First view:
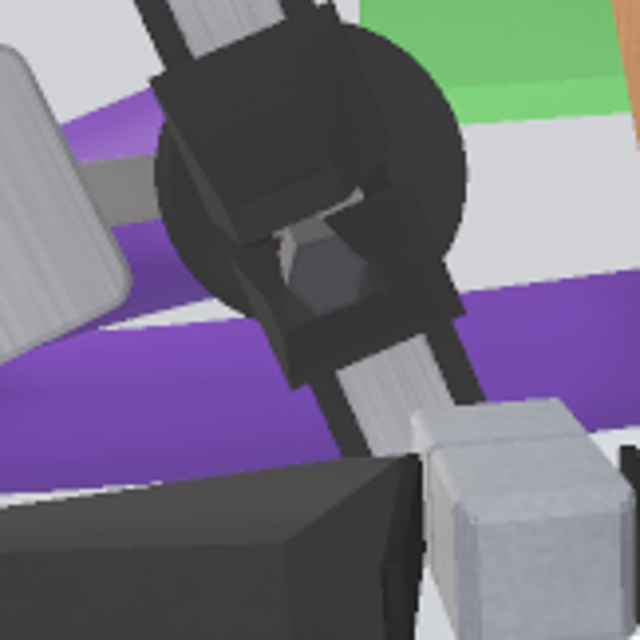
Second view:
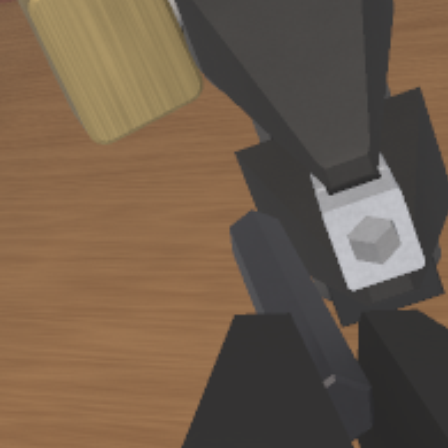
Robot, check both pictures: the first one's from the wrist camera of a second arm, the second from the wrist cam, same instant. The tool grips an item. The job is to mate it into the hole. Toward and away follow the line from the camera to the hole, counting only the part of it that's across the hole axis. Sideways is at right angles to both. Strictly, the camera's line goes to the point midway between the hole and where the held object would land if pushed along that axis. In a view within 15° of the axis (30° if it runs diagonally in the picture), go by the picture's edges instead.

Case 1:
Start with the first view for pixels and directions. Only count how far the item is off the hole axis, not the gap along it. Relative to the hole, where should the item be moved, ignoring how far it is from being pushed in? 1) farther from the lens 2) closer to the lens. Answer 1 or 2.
1
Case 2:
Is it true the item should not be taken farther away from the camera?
No
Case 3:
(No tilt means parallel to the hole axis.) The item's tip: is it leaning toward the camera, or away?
toward
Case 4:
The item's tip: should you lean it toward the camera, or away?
away
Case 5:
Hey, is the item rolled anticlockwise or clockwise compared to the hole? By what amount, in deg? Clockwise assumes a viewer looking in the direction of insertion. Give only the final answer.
12° clockwise
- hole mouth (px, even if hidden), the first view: [490, 471]
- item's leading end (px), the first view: [326, 275]
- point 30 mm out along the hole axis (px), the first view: [440, 383]
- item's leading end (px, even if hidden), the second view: [255, 235]
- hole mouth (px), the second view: [374, 240]
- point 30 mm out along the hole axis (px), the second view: [408, 325]
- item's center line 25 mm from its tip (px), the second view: [288, 307]
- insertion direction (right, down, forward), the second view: [0.04, -0.26, 0.96]
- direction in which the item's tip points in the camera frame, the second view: [-0.07, -0.24, 0.97]
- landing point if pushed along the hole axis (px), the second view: [251, 200]
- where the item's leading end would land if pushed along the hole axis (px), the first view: [339, 308]
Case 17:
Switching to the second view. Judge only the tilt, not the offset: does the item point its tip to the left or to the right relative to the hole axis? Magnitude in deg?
6° left
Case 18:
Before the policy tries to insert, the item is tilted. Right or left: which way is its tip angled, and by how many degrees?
Left, 6 degrees
